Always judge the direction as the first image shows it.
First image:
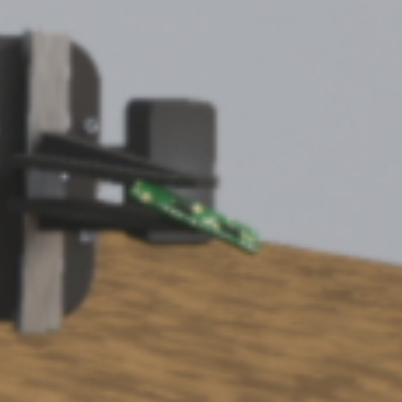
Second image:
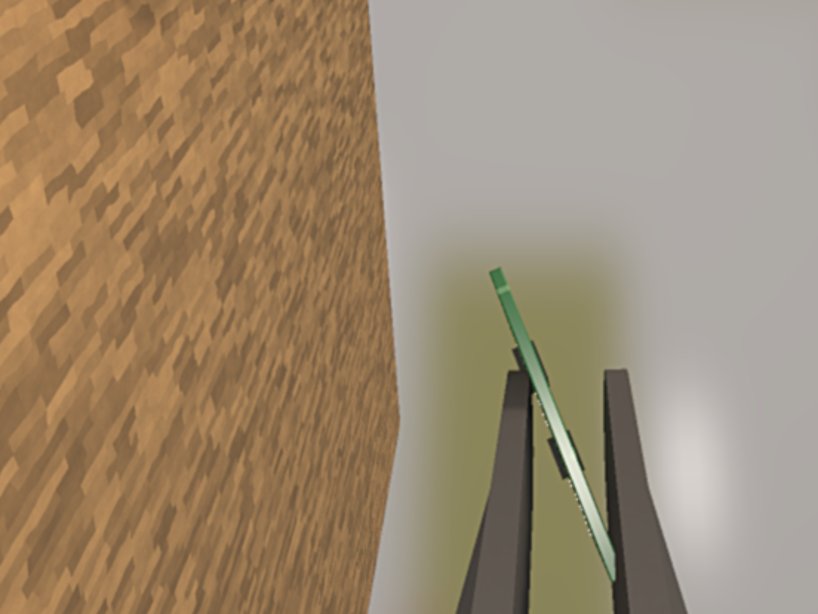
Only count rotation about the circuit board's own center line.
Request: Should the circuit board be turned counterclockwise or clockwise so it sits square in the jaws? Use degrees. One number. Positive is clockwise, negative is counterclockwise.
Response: -22
